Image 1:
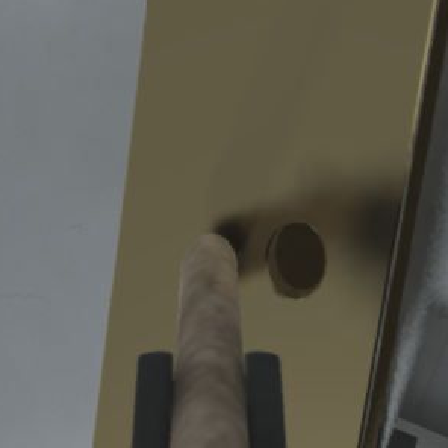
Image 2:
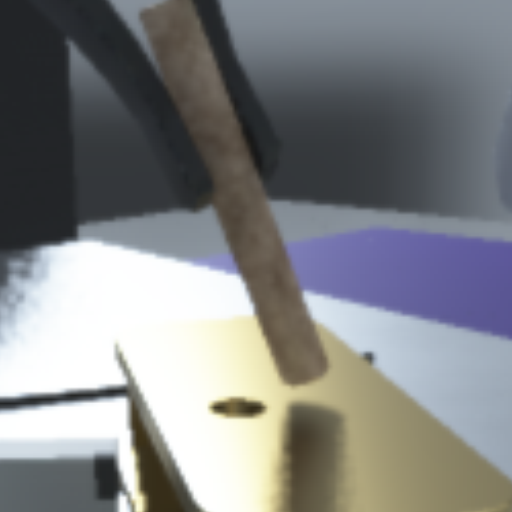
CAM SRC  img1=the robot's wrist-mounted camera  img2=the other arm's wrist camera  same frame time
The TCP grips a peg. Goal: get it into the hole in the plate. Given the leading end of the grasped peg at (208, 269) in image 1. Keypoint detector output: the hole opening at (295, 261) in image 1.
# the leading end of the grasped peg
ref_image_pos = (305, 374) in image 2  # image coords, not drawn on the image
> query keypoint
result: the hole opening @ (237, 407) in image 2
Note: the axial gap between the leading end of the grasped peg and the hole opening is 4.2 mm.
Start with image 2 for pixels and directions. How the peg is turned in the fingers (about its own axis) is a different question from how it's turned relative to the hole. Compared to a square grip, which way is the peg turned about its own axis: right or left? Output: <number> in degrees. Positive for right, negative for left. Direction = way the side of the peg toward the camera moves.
-8

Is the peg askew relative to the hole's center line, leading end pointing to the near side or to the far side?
far side

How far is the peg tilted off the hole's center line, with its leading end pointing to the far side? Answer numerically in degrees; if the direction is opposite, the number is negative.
3

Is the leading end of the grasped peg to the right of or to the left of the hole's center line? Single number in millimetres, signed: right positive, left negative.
11.8

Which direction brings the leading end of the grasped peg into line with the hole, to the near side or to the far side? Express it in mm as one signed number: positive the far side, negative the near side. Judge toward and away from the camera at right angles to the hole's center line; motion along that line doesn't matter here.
-5.7

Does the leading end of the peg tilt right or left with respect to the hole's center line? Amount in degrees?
right, 20°

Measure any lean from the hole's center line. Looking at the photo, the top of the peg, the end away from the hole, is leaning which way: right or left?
left
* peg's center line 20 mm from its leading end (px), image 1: (208, 329)
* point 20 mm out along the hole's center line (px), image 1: (259, 307)
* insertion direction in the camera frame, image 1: [0.33, -0.11, 0.94]
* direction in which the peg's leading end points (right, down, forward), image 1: [0.00, -0.19, 0.98]
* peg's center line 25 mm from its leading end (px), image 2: (254, 241)
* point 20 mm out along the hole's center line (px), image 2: (235, 291)
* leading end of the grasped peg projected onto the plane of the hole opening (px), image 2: (306, 398)
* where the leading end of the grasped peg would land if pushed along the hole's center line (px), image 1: (217, 261)

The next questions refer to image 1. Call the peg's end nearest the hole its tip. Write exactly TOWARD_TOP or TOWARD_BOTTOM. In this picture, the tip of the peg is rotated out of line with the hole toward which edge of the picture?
TOWARD_TOP
